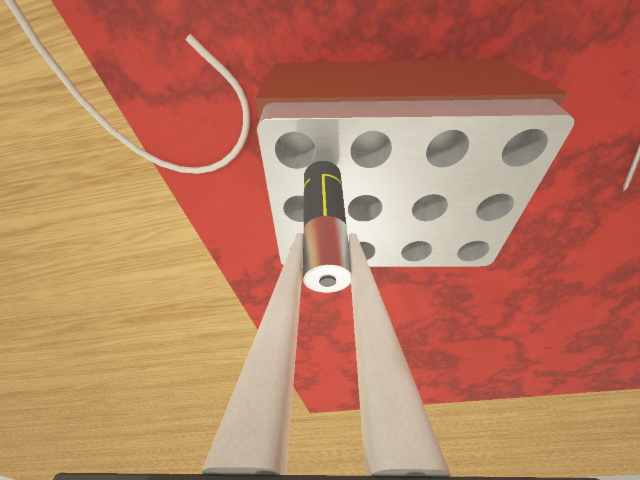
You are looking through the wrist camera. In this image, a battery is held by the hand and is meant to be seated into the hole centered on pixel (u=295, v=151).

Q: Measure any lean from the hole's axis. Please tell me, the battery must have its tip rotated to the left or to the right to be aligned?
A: To the right.
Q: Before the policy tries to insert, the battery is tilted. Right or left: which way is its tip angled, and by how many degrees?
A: Left, 3 degrees
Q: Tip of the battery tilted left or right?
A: Left
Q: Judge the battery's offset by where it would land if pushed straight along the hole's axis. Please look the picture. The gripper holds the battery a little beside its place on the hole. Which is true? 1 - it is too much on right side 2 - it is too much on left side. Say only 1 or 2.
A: 1
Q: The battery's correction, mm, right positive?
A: -16 mm
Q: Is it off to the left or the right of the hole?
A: right
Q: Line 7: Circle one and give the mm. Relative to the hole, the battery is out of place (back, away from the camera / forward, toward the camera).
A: Back, away from the camera, 9 mm
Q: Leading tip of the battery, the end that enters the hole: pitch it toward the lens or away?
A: Away
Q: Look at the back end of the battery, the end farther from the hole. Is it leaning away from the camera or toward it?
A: Away
